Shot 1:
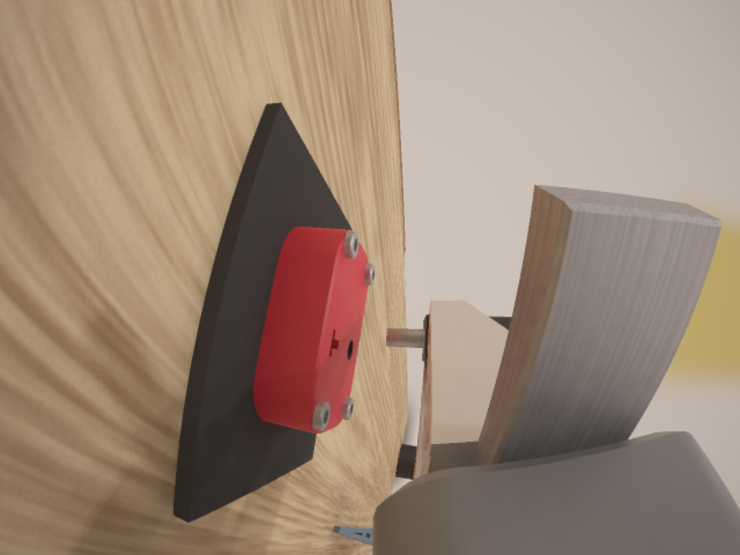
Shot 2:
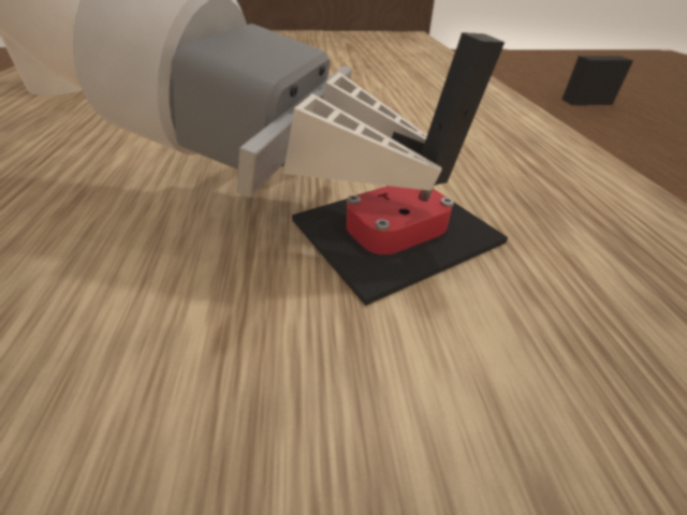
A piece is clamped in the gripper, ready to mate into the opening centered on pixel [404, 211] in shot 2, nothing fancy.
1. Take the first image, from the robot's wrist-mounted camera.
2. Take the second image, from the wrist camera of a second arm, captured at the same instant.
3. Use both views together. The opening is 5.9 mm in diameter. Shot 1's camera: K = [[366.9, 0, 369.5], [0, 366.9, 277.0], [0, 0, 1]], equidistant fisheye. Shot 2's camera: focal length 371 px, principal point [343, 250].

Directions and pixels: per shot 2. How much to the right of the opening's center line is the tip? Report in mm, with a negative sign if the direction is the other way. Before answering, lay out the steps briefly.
Tip at [423, 198], opening at [404, 211]
Gap along the axis ≈ 9.0 mm
Pushed straight in, it lands at [420, 214]
Its miss has a component of 16.1 px right
Scale that way ≈ 2.02 px/mm
Offset = 16.1 / 2.02 = 8.0 mm
Answer: 8.0

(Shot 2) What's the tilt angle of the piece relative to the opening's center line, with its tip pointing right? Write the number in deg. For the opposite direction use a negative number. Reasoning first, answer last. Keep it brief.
Tip at [423, 198]
50 mm back along its center line: [462, 94]
If it were straight, that would be at [443, 90]
The difference has a component of 19.3 px right
At about 2.57 px/mm, that's 19.3 / 2.57 = 7.5 mm
Its rear end leans asin(7.5 / 50) = 9° that way, so its tip points left
Answer: -9
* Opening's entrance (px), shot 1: [350, 350]
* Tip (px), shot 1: [386, 337]
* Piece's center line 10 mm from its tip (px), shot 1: [420, 338]
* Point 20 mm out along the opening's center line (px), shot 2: [409, 175]
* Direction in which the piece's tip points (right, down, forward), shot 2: [-0.17, 0.73, 0.66]
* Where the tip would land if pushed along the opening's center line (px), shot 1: [357, 333]
